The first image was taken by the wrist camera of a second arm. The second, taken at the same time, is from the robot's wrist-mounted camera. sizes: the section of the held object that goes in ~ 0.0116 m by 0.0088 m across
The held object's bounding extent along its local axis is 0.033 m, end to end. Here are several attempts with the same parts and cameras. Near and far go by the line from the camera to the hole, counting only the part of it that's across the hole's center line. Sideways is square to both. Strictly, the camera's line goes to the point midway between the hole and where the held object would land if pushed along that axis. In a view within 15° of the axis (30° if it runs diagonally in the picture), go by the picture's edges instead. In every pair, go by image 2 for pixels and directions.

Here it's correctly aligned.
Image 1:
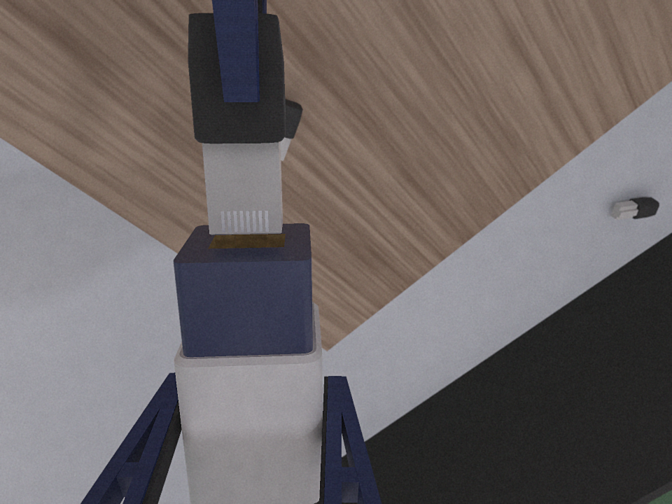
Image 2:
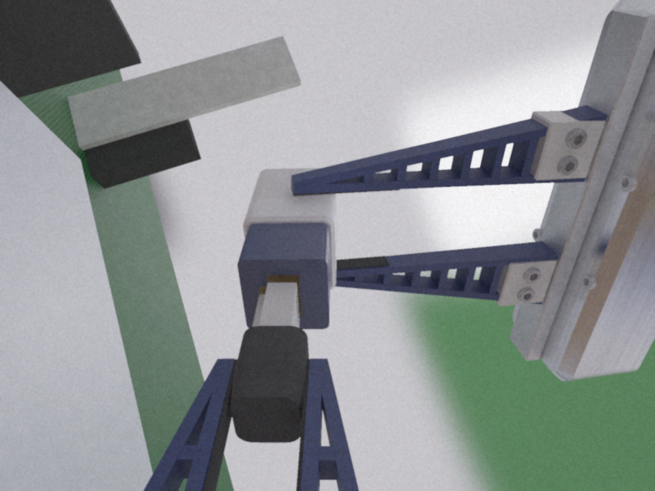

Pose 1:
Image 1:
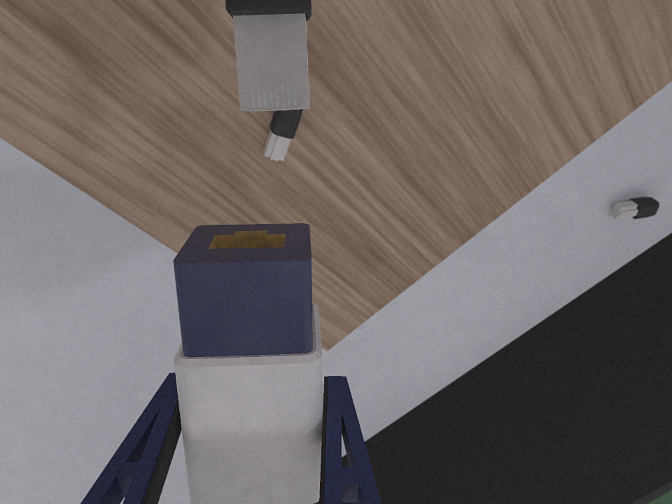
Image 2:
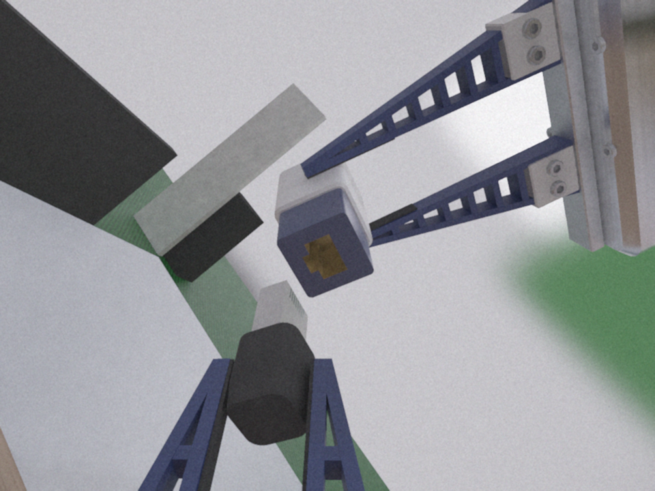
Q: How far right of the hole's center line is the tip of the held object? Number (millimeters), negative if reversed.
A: -10.3
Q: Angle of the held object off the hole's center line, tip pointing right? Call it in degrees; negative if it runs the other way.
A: 3
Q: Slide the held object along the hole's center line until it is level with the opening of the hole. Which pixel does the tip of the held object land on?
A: (287, 255)
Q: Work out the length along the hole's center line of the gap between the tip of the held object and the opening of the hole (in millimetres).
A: 20.9

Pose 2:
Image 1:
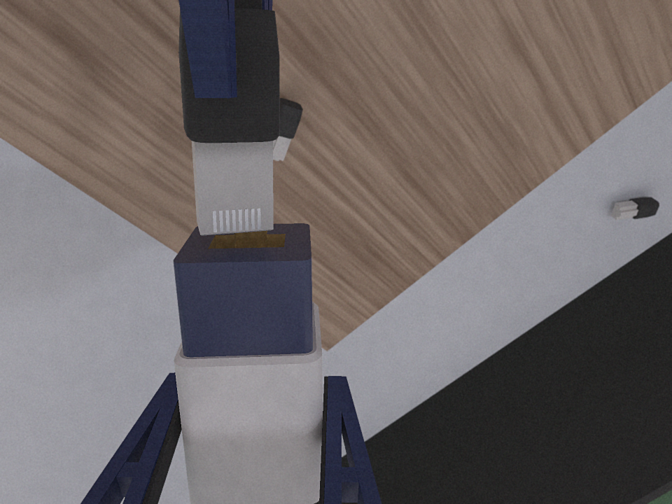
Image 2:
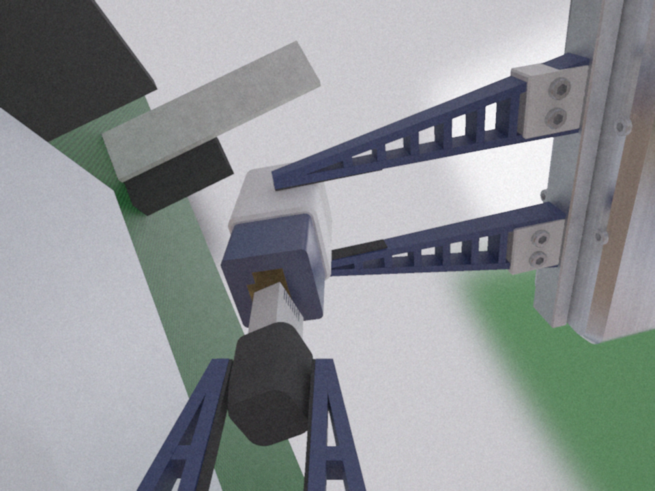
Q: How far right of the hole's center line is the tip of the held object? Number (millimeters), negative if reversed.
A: 1.9
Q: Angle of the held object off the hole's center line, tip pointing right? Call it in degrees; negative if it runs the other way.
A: -2
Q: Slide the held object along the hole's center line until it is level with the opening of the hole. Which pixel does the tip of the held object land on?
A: (280, 296)
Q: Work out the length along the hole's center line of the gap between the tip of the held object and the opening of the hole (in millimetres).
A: 2.9

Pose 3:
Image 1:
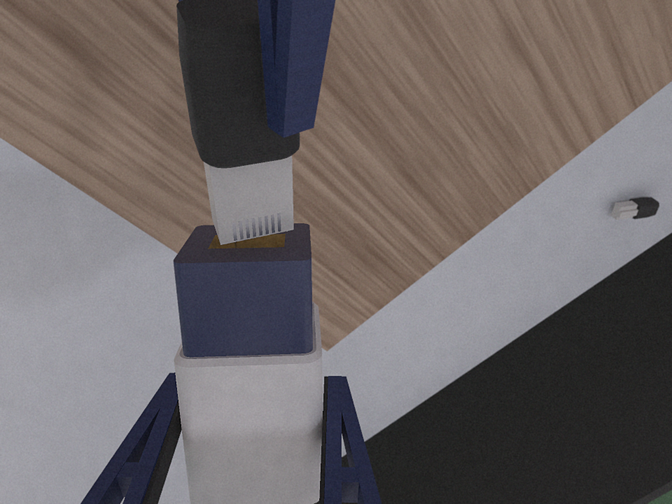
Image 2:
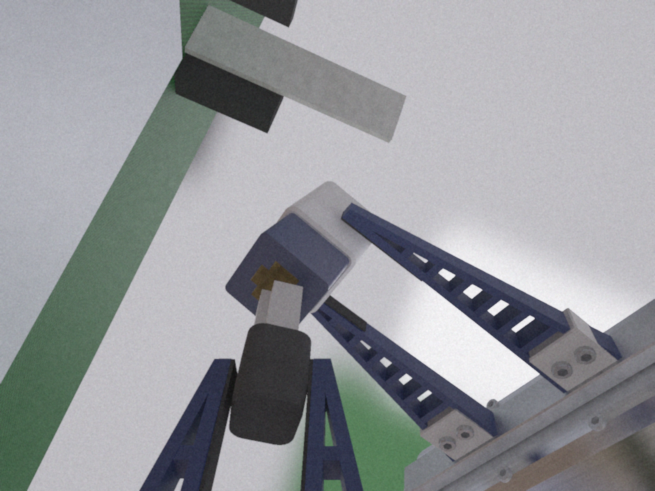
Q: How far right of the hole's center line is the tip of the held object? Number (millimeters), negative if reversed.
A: 3.8
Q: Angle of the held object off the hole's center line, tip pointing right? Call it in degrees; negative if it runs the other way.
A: -22
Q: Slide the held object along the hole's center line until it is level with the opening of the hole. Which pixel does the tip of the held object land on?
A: (289, 294)
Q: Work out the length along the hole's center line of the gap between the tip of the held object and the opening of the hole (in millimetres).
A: 3.8
